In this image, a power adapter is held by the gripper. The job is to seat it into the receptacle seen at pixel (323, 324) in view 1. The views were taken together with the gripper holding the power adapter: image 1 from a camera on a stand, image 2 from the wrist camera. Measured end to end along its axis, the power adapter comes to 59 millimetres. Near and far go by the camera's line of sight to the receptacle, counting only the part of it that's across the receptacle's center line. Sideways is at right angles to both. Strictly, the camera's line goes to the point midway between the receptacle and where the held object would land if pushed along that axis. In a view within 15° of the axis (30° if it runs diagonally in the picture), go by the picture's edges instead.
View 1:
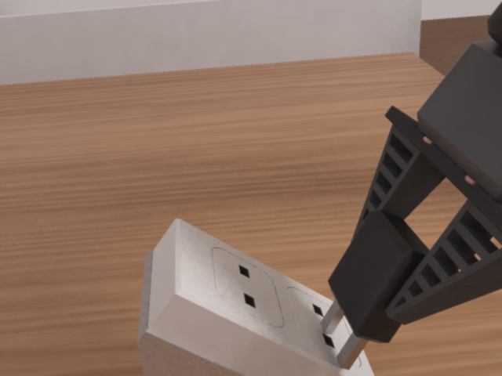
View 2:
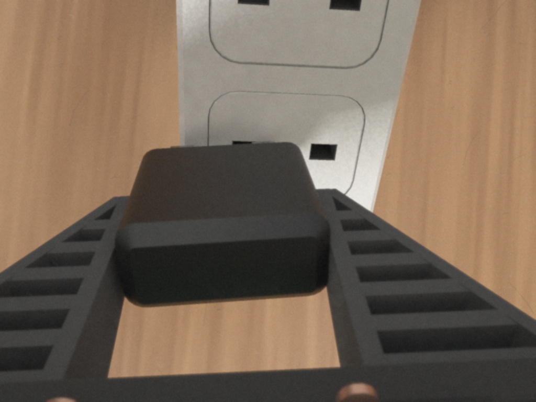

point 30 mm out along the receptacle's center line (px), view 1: (364, 276)
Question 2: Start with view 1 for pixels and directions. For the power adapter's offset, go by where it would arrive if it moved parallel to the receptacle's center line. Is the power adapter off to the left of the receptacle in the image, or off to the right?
It's off to the right.
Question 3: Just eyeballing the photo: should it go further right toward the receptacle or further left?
It should go further left.
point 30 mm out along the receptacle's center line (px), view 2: (295, 213)
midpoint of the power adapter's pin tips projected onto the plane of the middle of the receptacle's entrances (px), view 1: (330, 349)
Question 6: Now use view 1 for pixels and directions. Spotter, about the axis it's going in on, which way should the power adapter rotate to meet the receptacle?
Clockwise
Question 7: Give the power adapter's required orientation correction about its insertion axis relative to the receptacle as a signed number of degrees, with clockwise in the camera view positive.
5°
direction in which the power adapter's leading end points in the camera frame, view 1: [-0.44, 0.84, 0.32]
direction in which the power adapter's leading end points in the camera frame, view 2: [-0.08, -0.45, 0.89]
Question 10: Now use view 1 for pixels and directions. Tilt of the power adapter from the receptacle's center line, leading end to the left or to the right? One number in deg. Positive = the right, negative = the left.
7
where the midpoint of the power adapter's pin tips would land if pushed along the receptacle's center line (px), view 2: (223, 146)
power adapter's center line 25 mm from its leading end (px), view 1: (363, 300)
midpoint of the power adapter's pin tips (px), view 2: (223, 149)
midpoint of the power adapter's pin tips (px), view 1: (333, 346)
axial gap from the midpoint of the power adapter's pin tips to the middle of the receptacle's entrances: 1.9 mm
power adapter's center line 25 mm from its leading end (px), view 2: (224, 188)
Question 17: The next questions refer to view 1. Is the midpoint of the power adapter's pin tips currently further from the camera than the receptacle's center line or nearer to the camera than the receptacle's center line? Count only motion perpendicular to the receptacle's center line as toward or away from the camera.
nearer
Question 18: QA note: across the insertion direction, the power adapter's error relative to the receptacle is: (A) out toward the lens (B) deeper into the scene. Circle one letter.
A
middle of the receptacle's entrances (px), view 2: (284, 150)
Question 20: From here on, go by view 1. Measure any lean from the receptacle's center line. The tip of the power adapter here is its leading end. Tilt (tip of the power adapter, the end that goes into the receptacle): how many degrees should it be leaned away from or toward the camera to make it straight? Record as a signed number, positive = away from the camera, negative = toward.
-4°
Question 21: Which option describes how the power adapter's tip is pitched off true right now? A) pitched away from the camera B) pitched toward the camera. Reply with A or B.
A
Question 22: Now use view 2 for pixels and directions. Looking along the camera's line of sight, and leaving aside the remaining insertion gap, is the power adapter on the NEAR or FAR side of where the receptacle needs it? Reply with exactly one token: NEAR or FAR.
NEAR
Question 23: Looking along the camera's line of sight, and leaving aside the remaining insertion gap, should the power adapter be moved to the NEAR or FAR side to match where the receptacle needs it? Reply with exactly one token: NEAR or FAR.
FAR
